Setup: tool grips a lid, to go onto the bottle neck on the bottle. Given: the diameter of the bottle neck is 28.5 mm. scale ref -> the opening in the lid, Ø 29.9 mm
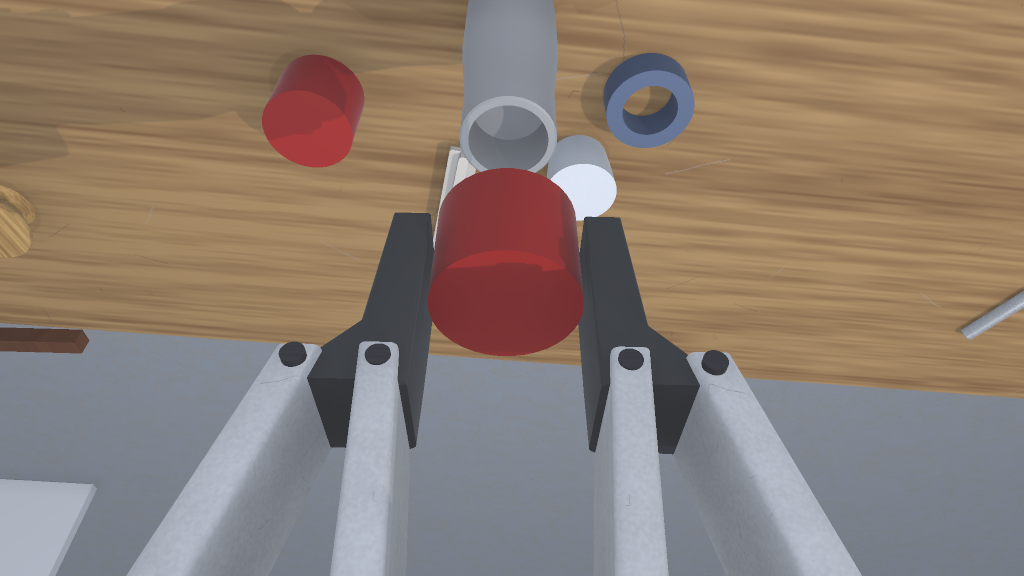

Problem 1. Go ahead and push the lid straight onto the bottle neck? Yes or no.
Yes. It's lined up and straight, so push it straight on.
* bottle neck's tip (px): (508, 141)
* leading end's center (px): (507, 224)
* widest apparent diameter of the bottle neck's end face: 94 px
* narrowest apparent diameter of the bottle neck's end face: 80 px
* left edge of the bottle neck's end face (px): (461, 140)
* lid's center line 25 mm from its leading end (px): (505, 296)
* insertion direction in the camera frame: [0.01, -0.72, 0.70]
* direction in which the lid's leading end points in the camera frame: [0.01, -0.72, 0.70]
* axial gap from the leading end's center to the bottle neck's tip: 37.2 mm
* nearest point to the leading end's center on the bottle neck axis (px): (506, 224)
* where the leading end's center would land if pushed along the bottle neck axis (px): (508, 141)
